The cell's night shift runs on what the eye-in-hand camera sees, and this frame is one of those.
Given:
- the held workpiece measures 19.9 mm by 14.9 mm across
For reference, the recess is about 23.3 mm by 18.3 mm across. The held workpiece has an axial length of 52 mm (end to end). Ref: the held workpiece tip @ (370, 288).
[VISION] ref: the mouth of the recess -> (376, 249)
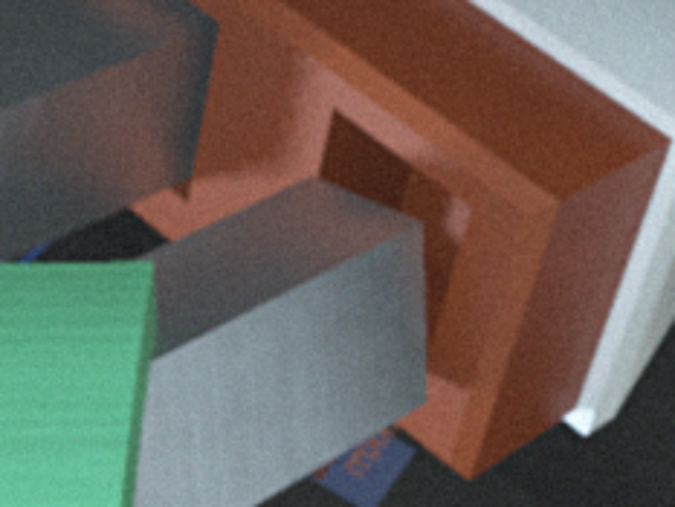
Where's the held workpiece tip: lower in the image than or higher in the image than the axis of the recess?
Lower
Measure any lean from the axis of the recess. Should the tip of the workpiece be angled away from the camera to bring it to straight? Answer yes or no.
yes
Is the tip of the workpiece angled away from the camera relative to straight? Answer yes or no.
no
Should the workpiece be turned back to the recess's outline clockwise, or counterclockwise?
clockwise
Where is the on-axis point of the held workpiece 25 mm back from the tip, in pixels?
(177, 391)
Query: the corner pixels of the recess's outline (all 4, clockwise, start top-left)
(333, 106), (471, 208), (419, 387), (292, 286)
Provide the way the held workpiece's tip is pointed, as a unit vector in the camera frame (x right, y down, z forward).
[0.69, -0.39, 0.62]
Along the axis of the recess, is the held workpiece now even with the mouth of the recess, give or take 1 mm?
No
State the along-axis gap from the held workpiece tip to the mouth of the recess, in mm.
3 mm
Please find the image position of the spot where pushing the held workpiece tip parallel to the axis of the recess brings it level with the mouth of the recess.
(392, 276)
